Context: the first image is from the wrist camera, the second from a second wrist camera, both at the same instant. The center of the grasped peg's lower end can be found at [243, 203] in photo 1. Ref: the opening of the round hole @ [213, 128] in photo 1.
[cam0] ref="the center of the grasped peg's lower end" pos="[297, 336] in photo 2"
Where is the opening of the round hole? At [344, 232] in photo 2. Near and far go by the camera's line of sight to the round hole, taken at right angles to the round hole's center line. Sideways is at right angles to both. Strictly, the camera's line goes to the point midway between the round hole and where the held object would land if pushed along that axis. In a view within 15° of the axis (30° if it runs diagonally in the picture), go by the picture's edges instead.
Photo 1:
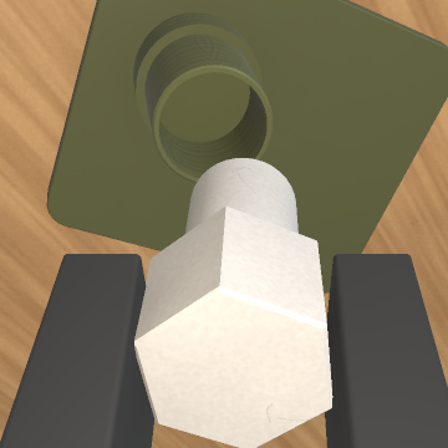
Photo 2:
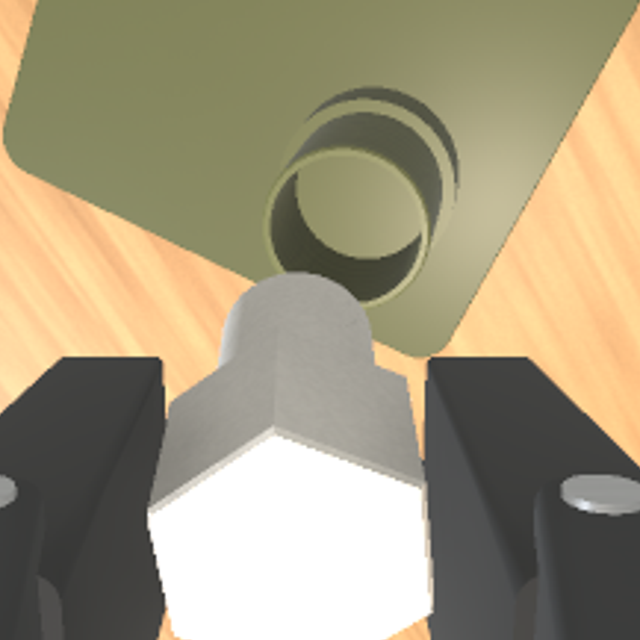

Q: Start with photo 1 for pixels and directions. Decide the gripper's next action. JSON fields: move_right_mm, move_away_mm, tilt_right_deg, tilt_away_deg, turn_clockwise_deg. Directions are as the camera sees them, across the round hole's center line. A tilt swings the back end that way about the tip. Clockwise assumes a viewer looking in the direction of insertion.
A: {"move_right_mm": -0.4, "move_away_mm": 1.1, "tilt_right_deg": 10, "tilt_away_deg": 4, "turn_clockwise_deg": 0}
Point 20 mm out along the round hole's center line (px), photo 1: [229, 170]
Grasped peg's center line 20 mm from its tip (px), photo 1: [240, 266]
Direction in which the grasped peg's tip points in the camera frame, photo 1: [0.00, -0.64, 0.76]
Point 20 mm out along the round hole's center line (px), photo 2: [320, 281]
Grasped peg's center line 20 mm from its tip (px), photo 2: [296, 417]
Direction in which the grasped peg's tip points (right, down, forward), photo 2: [0.00, -0.50, 0.87]
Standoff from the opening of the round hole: 35 mm
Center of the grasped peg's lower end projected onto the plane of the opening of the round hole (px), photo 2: [344, 239]
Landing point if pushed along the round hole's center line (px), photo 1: [213, 123]
